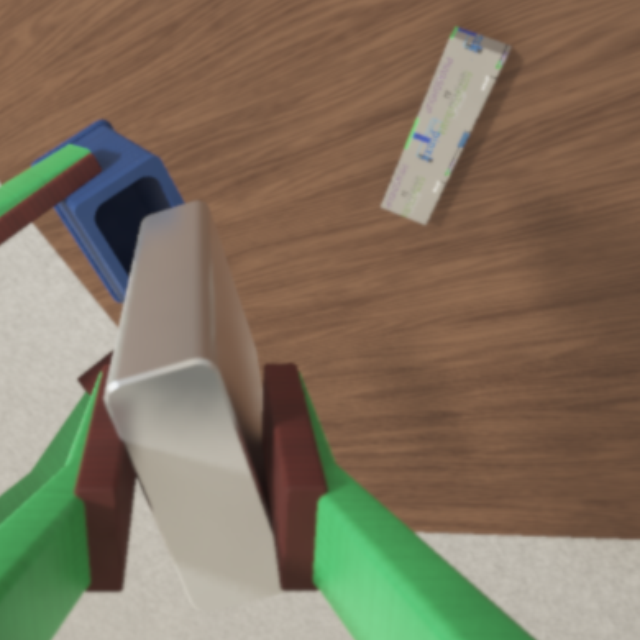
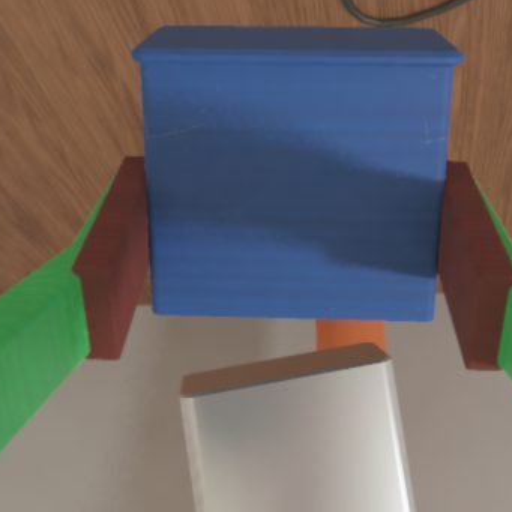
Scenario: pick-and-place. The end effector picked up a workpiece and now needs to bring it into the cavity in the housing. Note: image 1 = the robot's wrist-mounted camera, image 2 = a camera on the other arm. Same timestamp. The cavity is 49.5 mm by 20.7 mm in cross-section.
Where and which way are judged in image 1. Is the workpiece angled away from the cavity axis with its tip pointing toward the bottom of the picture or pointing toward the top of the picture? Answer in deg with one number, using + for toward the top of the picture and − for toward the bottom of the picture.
1
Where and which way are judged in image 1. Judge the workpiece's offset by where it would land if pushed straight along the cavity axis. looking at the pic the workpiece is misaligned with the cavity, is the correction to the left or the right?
to the left
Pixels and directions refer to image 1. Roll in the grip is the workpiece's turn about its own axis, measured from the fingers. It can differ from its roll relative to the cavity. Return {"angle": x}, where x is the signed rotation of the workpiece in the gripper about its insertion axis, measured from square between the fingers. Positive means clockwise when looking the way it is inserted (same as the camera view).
{"angle": -17}
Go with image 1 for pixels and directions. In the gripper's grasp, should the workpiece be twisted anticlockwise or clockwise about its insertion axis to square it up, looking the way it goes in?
Clockwise
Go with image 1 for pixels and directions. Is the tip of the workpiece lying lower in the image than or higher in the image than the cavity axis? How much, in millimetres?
0.8 mm lower
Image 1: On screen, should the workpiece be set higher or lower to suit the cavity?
higher
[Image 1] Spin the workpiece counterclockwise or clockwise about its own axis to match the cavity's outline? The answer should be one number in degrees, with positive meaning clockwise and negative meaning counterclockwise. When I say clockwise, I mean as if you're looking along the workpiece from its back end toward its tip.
-10
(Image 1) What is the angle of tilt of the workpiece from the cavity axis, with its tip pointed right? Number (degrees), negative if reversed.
22
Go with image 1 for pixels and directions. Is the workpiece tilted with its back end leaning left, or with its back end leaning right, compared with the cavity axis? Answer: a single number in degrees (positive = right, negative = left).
-22
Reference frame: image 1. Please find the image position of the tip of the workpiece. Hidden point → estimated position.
(200, 291)
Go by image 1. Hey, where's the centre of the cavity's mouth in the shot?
(164, 263)
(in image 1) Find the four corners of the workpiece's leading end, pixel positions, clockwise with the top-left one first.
(140, 219), (204, 199), (256, 357), (197, 374)
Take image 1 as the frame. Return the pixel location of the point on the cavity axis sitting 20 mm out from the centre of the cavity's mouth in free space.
(190, 287)
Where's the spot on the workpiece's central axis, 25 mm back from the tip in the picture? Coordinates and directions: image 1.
(201, 332)
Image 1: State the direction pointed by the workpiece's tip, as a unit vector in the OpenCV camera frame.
[0.00, -0.40, 0.92]
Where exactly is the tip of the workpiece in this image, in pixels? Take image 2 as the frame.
(283, 366)
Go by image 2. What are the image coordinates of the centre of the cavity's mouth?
(292, 284)
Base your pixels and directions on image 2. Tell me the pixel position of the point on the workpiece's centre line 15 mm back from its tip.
(293, 434)
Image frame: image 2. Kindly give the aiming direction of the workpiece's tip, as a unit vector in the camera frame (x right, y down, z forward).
[-0.15, -0.99, 0.05]
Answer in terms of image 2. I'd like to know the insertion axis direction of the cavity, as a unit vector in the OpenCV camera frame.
[0.00, -0.96, -0.29]
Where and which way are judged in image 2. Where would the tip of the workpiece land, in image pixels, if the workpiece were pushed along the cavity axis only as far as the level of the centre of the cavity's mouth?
(284, 280)
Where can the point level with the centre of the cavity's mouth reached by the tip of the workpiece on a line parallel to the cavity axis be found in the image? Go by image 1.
(172, 265)
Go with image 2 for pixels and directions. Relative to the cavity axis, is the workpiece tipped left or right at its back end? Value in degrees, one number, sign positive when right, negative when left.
9
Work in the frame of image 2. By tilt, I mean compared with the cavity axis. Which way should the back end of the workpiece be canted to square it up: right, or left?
It should be canted left.
